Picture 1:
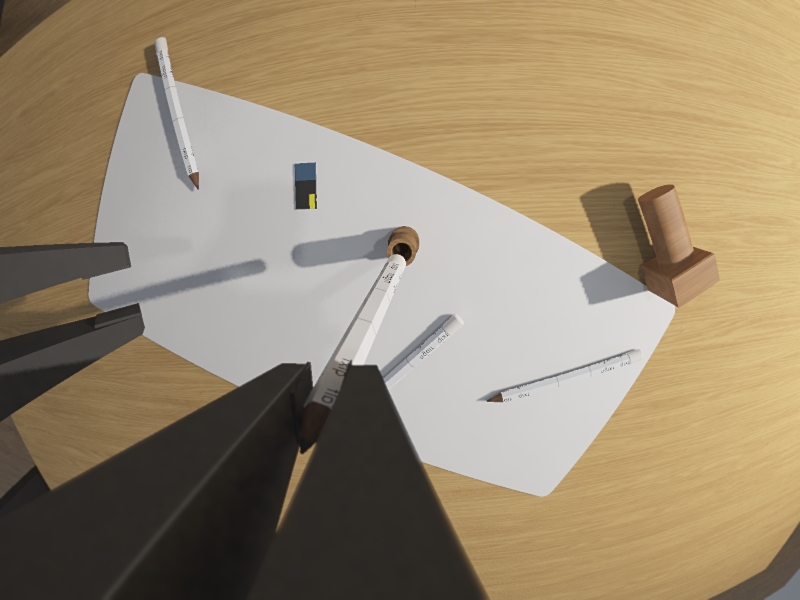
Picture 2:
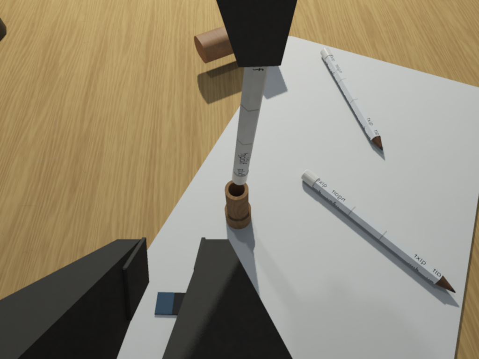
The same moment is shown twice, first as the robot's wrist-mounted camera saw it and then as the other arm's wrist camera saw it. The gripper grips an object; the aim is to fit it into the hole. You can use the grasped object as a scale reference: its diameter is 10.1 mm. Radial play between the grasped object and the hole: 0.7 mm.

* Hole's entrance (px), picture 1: (401, 252)
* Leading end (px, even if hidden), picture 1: (396, 262)
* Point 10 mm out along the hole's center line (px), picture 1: (400, 255)
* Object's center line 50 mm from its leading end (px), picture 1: (378, 298)
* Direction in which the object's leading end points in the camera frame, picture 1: [0.14, -0.39, 0.91]
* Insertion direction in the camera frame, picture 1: [0.05, -0.30, 0.95]
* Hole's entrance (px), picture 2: (236, 189)
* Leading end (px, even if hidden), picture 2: (239, 178)
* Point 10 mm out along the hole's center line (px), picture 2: (236, 182)
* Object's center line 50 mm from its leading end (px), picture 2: (245, 137)
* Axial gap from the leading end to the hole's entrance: 17.2 mm
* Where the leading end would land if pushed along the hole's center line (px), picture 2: (240, 191)
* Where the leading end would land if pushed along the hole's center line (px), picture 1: (398, 256)
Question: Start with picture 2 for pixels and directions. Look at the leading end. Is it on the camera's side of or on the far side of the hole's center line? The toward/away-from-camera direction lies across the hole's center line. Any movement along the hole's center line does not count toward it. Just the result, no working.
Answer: Camera's side
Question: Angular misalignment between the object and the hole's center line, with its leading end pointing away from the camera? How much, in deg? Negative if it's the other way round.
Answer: 6
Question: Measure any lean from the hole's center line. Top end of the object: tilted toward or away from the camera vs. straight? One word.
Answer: toward
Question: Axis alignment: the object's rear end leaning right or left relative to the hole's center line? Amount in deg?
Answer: Right, 5 degrees
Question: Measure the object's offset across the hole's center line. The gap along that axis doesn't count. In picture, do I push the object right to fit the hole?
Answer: No
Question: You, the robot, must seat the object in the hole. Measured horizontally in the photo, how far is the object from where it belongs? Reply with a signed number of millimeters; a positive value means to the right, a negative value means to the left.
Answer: +2.3 mm
